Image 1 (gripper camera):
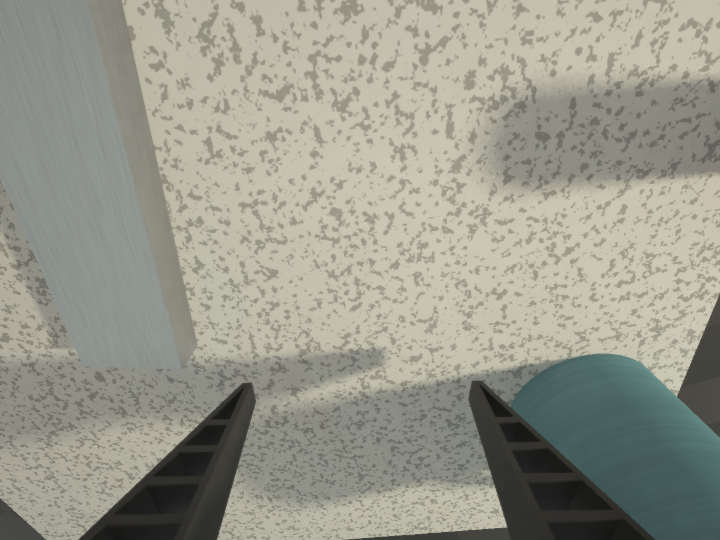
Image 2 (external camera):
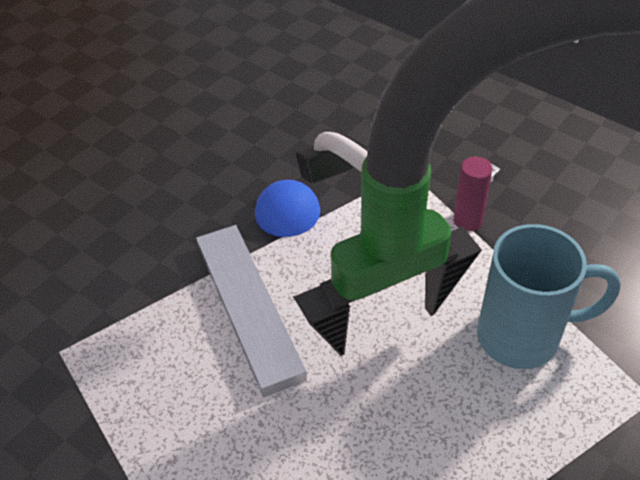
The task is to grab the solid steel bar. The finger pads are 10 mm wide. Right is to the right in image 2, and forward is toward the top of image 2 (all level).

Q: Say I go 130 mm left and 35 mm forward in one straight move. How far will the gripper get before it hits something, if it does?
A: All the way
